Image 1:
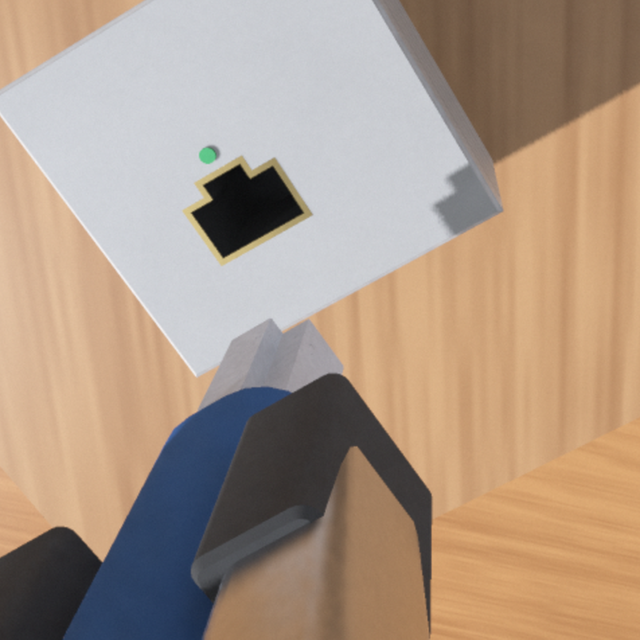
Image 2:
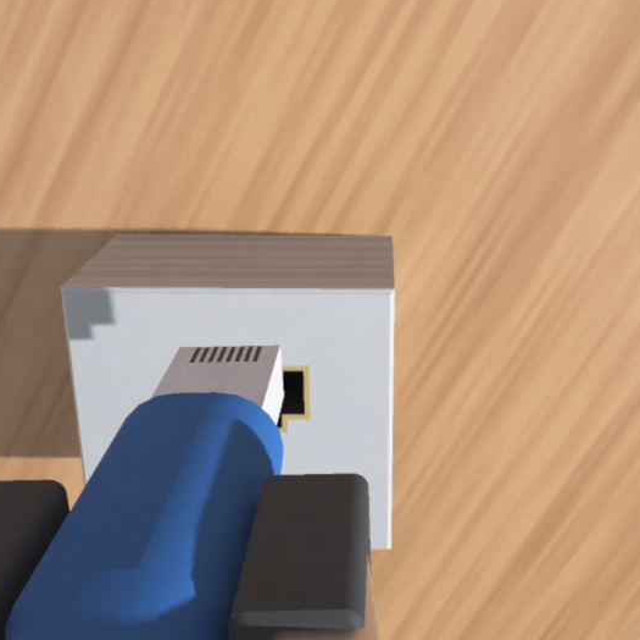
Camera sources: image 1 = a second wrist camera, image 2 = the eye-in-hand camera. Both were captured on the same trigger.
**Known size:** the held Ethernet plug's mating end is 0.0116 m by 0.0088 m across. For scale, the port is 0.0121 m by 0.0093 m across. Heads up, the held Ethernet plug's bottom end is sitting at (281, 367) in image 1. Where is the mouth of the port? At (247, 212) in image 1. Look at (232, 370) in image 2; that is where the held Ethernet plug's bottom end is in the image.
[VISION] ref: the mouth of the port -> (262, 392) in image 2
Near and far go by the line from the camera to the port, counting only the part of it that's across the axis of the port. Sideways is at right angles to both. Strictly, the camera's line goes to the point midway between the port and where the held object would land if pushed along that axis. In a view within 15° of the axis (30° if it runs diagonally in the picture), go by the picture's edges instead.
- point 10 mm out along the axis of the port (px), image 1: (227, 243)
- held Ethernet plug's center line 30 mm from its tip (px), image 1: (205, 584)
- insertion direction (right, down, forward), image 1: [-0.01, -0.28, 0.96]
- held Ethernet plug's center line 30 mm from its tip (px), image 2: (158, 560)
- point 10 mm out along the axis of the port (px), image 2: (250, 432)
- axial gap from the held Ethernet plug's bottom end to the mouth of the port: 17.4 mm
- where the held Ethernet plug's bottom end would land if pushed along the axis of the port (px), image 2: (256, 308)
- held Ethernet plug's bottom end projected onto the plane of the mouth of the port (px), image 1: (306, 295)
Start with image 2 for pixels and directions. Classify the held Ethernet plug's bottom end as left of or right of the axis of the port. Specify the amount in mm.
left, 4.5 mm
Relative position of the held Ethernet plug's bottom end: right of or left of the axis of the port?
left
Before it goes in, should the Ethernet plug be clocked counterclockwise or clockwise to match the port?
clockwise
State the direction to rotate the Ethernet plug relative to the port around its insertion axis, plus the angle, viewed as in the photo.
clockwise, 1.5°
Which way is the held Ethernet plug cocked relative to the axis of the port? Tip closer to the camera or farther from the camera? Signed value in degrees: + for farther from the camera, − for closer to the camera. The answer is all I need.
0.0
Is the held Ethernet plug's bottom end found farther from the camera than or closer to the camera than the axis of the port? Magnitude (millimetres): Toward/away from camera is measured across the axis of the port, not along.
closer, 12.3 mm
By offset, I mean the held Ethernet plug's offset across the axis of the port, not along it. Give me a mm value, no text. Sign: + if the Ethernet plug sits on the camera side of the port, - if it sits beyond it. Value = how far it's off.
12.3
